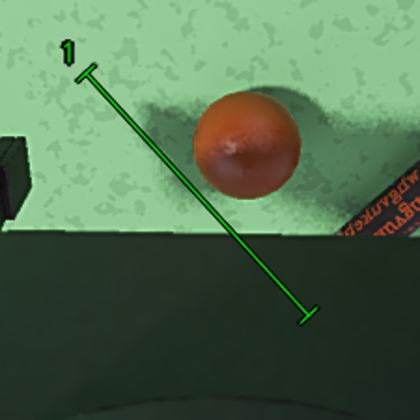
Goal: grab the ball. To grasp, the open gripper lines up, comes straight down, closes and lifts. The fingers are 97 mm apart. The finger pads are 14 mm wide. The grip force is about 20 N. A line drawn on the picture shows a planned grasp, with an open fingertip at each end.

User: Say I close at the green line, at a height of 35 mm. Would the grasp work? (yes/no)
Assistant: no
